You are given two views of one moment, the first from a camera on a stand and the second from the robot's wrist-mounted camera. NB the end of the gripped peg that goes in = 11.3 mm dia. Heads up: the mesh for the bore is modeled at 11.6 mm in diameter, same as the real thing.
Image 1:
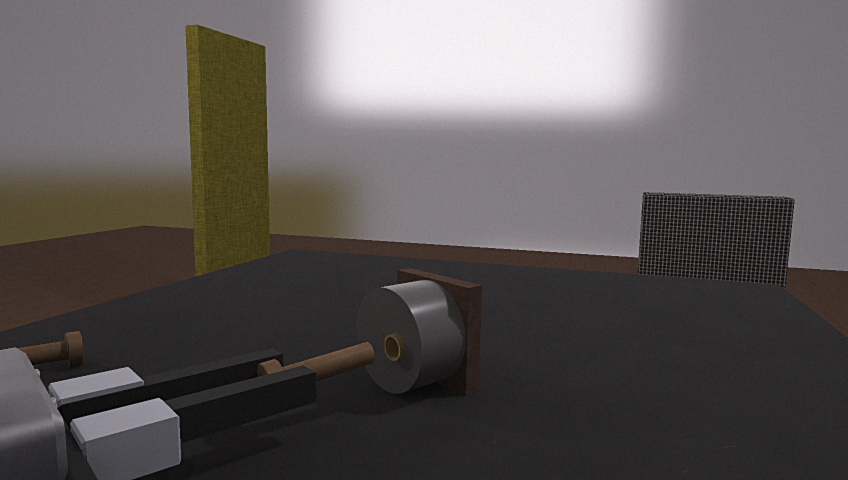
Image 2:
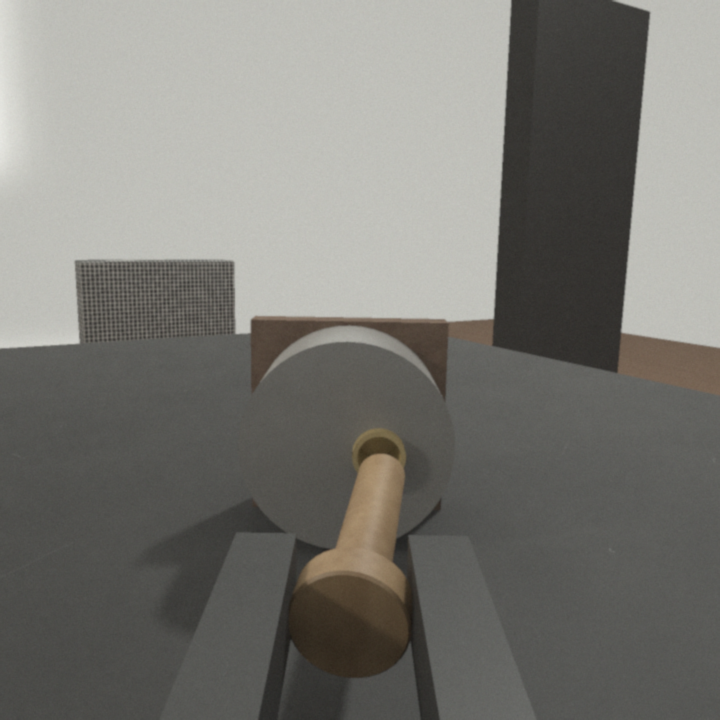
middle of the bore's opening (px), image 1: (391, 347)
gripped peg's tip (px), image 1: (369, 352)
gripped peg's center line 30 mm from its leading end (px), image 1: (315, 369)
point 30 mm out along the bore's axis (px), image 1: (344, 360)
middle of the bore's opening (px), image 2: (379, 457)
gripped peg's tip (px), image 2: (381, 475)
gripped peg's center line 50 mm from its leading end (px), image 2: (352, 604)
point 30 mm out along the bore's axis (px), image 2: (383, 502)
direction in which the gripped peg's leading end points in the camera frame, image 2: [0.13, -0.28, 0.95]
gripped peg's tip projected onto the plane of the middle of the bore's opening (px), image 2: (379, 455)
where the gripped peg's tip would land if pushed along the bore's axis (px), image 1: (392, 346)
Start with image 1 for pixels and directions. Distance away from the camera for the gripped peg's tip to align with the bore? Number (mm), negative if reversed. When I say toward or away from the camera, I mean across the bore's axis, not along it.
0.4
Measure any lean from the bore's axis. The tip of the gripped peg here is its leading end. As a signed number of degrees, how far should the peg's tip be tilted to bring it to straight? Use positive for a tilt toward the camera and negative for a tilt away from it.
-9°
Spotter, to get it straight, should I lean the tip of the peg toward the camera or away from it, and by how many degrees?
Away from the camera, 9°
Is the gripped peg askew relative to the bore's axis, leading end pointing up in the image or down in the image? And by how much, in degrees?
up, 2°
